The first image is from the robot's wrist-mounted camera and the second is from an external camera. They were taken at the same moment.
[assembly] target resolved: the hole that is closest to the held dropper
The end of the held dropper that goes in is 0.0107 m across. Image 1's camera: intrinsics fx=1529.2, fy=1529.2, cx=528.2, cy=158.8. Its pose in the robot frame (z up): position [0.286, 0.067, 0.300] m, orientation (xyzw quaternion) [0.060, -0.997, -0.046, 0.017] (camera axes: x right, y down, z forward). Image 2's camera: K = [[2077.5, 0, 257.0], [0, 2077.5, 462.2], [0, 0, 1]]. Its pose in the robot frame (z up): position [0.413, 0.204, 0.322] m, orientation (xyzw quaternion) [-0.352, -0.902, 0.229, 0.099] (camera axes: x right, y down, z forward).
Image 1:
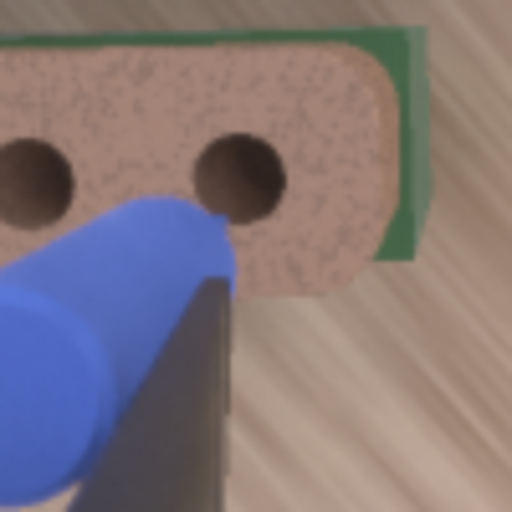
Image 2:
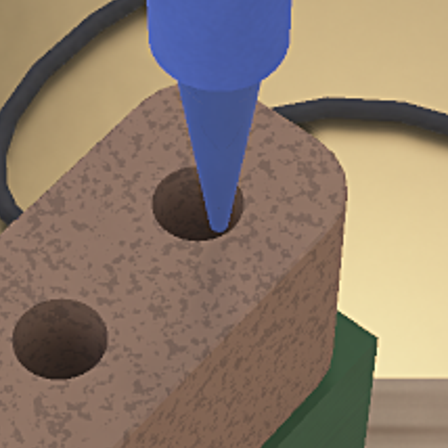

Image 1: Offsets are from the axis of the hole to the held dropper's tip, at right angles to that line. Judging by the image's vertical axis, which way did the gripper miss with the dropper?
Down
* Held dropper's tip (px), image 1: (220, 224)
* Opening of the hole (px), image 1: (239, 179)
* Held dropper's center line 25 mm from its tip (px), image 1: (178, 257)
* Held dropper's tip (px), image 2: (219, 224)
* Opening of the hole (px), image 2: (197, 203)
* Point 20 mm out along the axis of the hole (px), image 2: (196, 99)
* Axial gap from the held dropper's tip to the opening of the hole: 0.0024 m
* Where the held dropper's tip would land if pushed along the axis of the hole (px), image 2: (219, 236)
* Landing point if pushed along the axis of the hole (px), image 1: (223, 221)
